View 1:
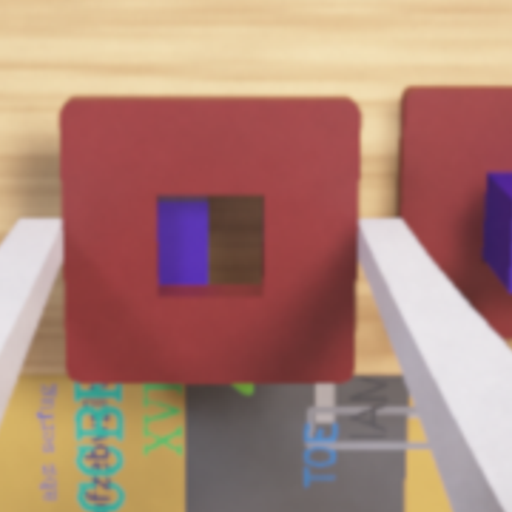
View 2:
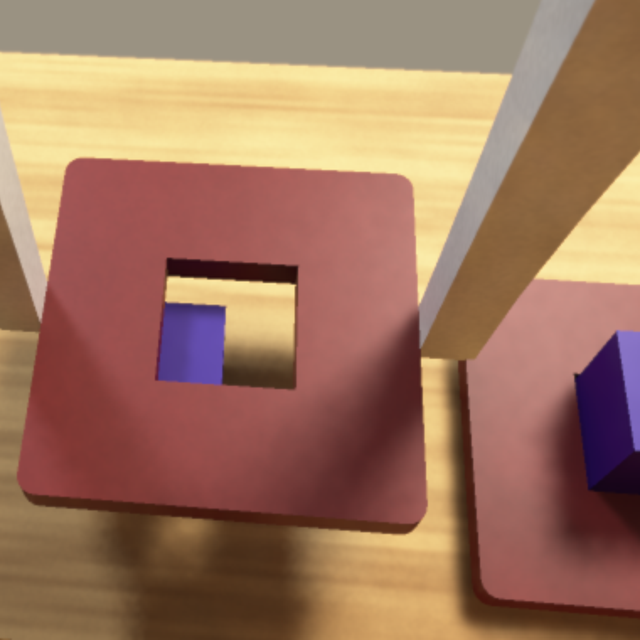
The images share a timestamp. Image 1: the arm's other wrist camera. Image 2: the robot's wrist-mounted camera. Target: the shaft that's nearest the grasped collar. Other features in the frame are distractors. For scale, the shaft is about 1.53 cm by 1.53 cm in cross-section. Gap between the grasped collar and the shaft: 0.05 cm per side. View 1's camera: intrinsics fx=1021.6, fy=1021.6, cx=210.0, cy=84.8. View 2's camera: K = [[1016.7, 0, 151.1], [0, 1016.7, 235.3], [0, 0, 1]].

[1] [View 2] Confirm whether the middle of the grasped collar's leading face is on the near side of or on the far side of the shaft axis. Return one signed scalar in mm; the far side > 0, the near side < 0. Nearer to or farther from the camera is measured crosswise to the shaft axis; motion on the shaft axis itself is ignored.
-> 1.9
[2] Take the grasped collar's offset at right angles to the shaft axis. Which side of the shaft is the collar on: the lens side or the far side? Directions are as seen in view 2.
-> the far side
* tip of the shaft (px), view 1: (159, 247)
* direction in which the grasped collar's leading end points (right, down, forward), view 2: [0.04, 0.50, 0.86]
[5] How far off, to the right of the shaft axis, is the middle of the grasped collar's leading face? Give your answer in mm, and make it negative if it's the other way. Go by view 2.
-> 8.3
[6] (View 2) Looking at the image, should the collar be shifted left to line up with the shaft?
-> Yes
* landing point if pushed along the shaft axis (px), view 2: (227, 342)
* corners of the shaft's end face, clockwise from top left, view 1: (110, 201), (207, 201), (207, 293), (111, 293)
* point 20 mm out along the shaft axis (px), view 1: (152, 296)
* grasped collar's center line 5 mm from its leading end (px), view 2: (228, 321)
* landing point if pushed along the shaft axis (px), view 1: (210, 232)
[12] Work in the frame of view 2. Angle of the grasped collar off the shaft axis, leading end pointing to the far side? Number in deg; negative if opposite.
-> 0
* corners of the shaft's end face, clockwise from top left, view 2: (106, 298), (226, 305), (219, 420), (92, 411)
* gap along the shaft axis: 1.2 mm
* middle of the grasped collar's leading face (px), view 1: (210, 235)
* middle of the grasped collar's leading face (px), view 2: (227, 338)
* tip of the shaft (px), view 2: (161, 357)
